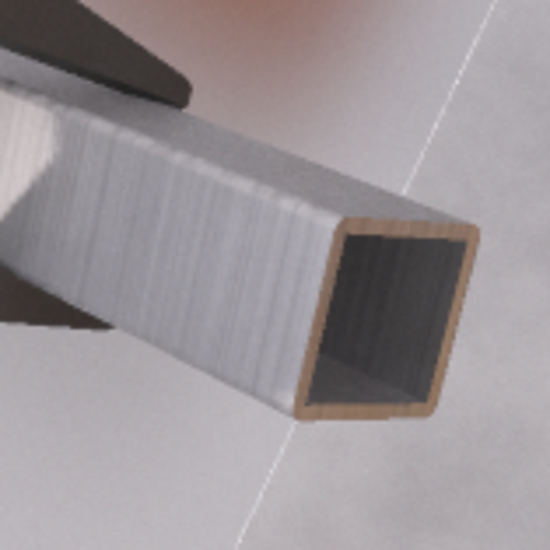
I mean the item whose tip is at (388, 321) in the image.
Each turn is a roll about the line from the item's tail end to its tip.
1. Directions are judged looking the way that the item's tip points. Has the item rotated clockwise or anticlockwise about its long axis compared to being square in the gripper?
clockwise
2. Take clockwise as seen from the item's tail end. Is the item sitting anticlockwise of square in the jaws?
no
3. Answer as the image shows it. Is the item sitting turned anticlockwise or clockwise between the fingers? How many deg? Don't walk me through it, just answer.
anticlockwise, 16°
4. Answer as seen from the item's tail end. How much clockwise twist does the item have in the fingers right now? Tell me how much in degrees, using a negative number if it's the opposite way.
16
